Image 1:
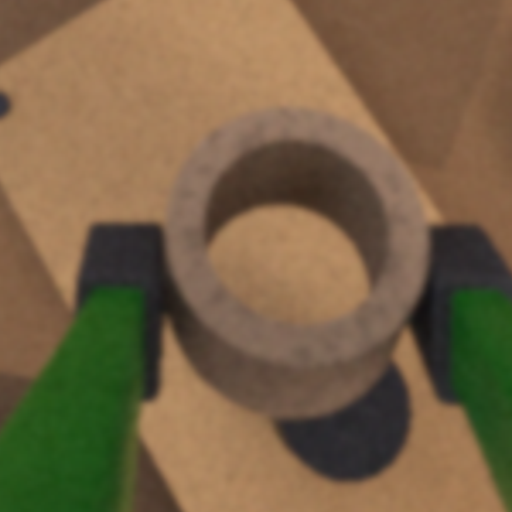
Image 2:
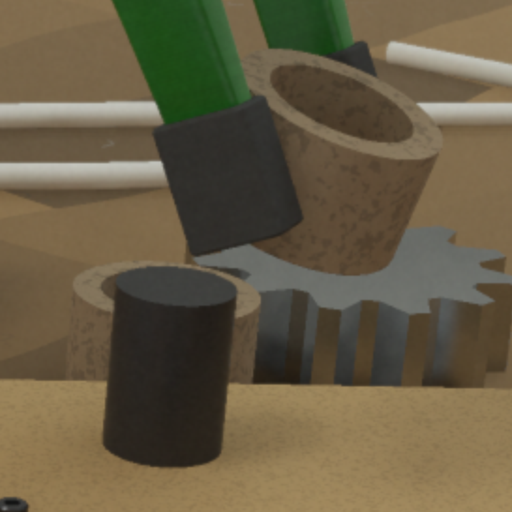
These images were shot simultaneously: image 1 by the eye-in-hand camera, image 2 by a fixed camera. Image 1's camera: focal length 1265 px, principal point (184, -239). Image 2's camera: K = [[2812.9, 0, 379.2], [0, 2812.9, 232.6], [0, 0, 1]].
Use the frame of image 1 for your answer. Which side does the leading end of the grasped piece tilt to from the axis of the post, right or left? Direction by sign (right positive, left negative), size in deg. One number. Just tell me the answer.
-1

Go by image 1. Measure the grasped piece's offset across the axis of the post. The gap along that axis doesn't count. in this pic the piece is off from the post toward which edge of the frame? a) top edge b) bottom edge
a

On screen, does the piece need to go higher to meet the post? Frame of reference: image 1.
No

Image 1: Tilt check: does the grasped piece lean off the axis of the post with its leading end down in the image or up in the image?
Down

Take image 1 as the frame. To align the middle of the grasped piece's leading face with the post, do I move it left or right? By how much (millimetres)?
Right, 8.2 mm

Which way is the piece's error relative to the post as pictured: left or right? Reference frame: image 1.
Left

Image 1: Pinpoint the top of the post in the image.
(345, 406)

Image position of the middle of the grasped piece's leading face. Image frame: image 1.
(284, 288)

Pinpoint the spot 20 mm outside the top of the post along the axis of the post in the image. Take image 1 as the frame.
(363, 410)

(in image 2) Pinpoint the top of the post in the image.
(176, 285)

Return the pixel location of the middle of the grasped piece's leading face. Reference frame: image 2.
(293, 218)

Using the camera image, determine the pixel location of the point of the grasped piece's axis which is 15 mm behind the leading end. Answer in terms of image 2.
(331, 128)

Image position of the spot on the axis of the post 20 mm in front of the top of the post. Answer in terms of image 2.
(189, 151)

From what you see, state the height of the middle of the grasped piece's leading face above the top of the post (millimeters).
10.8 mm

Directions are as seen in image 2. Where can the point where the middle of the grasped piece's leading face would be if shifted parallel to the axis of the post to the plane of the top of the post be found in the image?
(285, 289)

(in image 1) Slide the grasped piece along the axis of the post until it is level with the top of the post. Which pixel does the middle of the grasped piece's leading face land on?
(278, 293)
